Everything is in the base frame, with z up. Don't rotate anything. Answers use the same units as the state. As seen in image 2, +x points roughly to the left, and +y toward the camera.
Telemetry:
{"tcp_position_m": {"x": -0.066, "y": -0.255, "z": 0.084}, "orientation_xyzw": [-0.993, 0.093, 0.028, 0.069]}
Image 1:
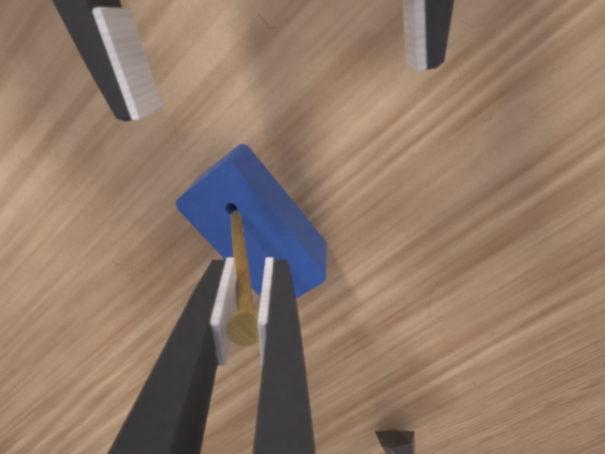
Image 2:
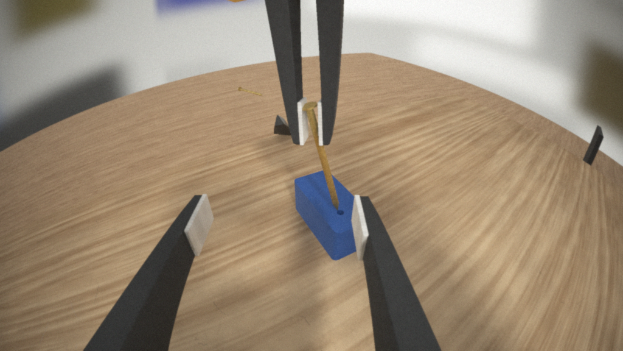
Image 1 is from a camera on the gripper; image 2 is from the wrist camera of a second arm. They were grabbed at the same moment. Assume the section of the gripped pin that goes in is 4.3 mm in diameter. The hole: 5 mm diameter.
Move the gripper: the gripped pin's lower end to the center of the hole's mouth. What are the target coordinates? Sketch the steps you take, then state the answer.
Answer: Now at {"x": -0.066, "y": -0.255, "z": 0.084}
Move by {"x": -0.002, "y": 0.001, "z": -0.002}
x: -0.066 - 0.002 = -0.068
y: -0.255 + 0.001 = -0.254
z: 0.084 - 0.002 = 0.082
Answer: {"x": -0.068, "y": -0.254, "z": 0.082}
